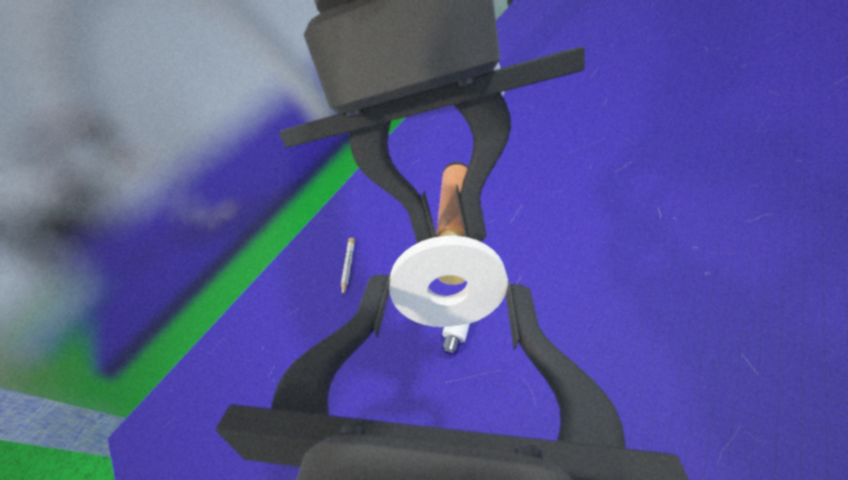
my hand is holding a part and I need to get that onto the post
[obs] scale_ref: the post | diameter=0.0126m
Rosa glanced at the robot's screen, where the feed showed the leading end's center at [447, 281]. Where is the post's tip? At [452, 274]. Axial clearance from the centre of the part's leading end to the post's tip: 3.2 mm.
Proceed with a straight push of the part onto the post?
No. Tilt the part's rear end 7° left and 5° to the far side, pivoting on its leading end. Move the part 2 mm right. Then push it straight on.
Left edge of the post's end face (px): [435, 272]
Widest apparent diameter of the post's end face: 33 px
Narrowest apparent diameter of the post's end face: 22 px
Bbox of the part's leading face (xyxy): [390, 236, 504, 317]
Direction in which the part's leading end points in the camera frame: [-0.02, -0.60, 0.80]
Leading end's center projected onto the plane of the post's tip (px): [447, 275]
